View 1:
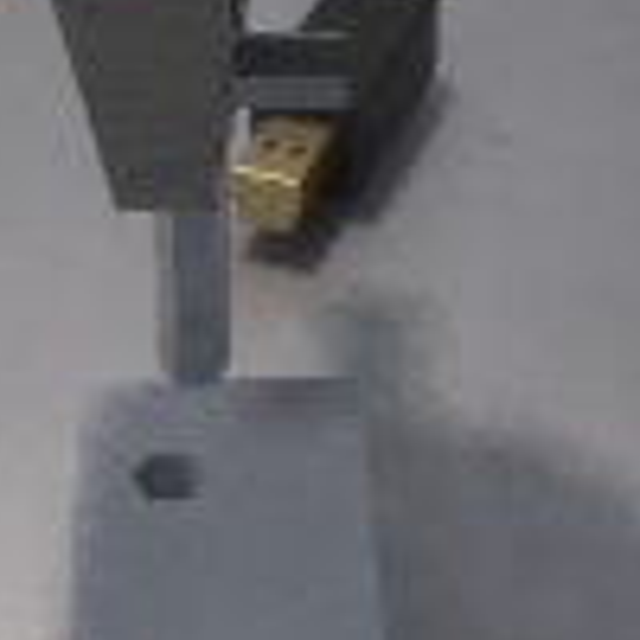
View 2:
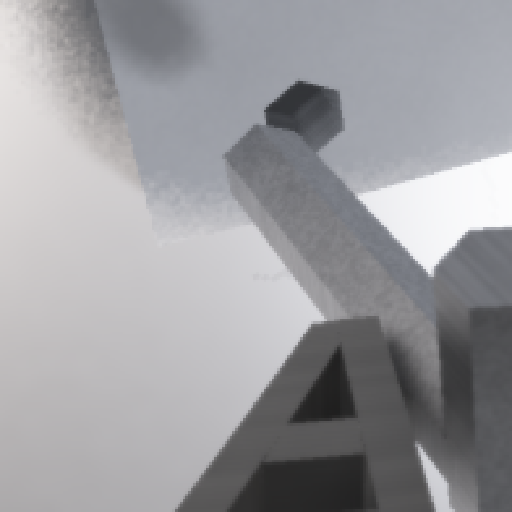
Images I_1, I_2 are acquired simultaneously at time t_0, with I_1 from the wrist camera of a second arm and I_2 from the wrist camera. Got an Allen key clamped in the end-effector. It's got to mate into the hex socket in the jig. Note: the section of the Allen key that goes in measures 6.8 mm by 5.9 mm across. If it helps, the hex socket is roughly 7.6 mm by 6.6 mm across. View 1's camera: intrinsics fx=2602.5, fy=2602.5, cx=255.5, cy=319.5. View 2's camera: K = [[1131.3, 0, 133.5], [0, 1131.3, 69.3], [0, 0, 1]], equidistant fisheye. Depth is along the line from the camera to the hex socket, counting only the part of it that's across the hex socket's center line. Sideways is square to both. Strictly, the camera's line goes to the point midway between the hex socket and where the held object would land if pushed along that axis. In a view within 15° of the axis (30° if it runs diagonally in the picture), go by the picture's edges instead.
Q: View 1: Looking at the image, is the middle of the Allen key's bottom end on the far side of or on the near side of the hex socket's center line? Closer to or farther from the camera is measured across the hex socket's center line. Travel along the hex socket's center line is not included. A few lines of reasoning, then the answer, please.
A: View 1: leading end at (194, 367), hex socket at (170, 476)
View 2: leading end at (260, 159), hex socket at (304, 119)
Let g be the gap along the axis, d the offset away from view 1's camera, and s the offset to the right in view 1
s ≈ 2.5 mm
In view 1 it looks 10.2 mm out along the axis: 0.76 g + 0.64 d = 10.2
In view 2 it looks -4.5 mm across the axis (right is positive): -0.96 d + 0.28 s = -4.5
Solving: g = 8.9 mm, d = 5.4 mm
Final answer: Far side
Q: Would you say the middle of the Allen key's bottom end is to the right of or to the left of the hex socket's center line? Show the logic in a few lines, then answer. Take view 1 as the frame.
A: Leading end at (194, 367), hex socket at (170, 476)
Gap along the axis ≈ 8.9 mm
Pushed straight in, it lands at (195, 440)
Its miss has a component of 26.3 px right
Scale that way ≈ 10.48 px/mm
Offset = 26.3 / 10.48 = 2.5 mm
Final answer: Right
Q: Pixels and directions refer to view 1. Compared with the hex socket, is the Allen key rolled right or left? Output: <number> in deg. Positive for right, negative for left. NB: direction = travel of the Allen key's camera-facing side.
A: 0
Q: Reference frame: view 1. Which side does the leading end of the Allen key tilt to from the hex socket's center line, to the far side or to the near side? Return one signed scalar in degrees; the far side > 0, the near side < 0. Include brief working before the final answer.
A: If it were straight, the Allen key would be seen about 52° from end-on
It's seen about 43° from end-on
Its rear end leans 52 - 43 = 9° to the near side, so its leading end points to the far side
Final answer: 9
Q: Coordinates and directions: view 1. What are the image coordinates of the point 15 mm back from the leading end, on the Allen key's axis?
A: (192, 254)
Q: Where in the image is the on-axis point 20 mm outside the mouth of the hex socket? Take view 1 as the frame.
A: (165, 306)
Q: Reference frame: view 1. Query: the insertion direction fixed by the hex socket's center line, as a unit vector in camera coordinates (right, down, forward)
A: [0.00, 0.80, 0.60]
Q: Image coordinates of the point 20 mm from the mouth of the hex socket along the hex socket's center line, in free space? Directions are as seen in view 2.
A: (372, 245)
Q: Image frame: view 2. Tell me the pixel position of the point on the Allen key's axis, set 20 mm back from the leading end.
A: (374, 295)
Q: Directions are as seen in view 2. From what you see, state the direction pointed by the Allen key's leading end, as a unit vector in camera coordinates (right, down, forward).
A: [-0.26, -0.36, 0.90]
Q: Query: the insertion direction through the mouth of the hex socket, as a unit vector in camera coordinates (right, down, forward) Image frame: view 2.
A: [-0.11, -0.41, 0.91]
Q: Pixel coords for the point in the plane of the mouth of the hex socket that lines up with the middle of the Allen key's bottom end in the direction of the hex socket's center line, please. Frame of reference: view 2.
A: (239, 109)
